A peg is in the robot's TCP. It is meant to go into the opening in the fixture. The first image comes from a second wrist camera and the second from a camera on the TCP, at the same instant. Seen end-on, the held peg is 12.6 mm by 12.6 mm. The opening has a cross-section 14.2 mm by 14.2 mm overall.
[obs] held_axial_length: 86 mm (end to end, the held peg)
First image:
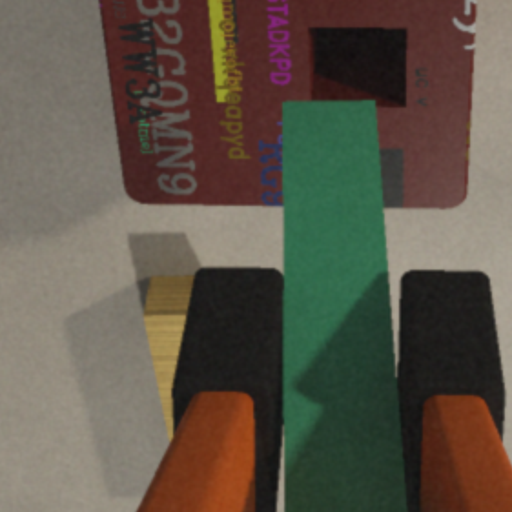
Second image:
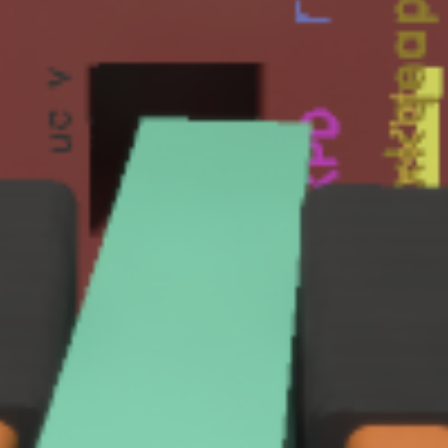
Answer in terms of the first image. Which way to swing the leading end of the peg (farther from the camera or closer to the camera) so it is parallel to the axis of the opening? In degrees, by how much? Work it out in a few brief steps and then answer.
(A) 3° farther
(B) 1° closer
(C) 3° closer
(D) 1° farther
If it were straight, the peg would be seen about 38° from end-on
It's seen about 37° from end-on
Its tail end leans 38 - 37 = 1° closer to the camera, so its leading end points farther from the camera
Final answer: B
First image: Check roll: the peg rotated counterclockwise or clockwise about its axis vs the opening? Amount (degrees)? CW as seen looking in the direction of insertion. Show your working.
Across its leading end, its midline runs from x=283, y=138 to x=374, y=137
Matched to the opening, that would run from x=283, y=139 to x=374, y=136
So it's rolled about 1° clockwise
Final answer: Clockwise, 1°
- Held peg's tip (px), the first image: x=328, y=138
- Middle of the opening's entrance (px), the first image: x=357, y=67
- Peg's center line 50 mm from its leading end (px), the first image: x=339, y=399
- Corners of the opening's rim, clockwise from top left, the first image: x=308, y=26, x=407, y=28, x=405, y=107, x=310, y=106
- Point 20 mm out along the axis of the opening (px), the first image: x=353, y=153
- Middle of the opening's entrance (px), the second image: x=177, y=150
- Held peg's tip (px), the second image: x=225, y=202
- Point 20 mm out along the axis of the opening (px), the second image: x=179, y=208
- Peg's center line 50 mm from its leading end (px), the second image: x=186, y=414
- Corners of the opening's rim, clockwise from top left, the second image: x=87, y=63, x=265, y=62, x=265, y=235, x=90, y=236
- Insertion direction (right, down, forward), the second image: [-0.02, -0.21, 0.98]
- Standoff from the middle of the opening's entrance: 17.0 mm
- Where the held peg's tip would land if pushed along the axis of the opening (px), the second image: x=220, y=153
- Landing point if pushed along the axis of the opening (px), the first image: x=334, y=65
